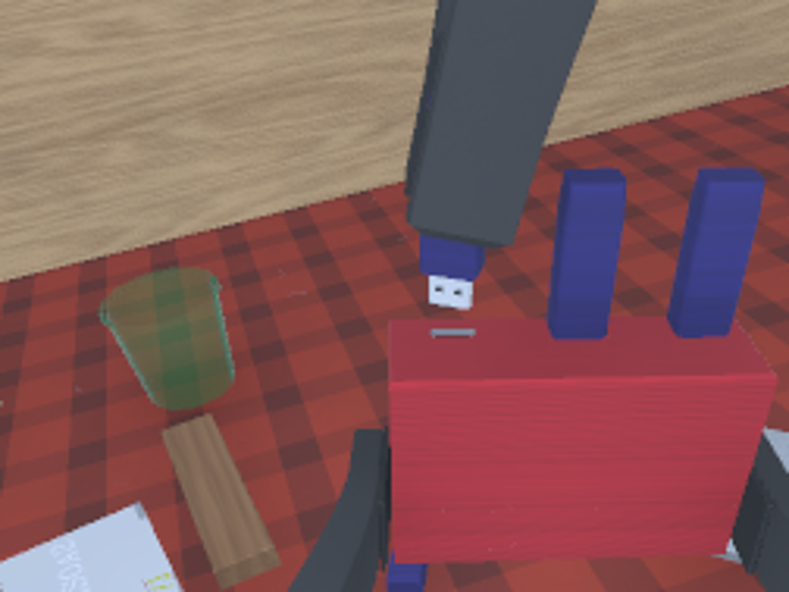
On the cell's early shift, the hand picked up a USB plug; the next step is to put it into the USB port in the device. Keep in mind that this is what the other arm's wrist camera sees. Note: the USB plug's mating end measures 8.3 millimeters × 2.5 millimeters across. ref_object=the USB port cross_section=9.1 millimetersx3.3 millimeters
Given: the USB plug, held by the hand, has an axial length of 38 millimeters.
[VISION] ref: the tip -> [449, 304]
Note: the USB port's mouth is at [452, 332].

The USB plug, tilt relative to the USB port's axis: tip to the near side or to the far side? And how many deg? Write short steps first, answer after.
If it were straight, the USB plug would be seen about 63° from end-on
It's seen about 63° from end-on
Its back end leans 63 - 63 = 0°
Answer: 0°
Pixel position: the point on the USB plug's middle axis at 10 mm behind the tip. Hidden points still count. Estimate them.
[452, 254]
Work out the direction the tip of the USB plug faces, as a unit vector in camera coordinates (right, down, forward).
[-0.05, 0.80, 0.60]
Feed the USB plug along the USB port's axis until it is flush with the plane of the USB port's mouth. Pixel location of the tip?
[448, 337]
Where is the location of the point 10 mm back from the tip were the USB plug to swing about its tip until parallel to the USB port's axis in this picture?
[450, 254]
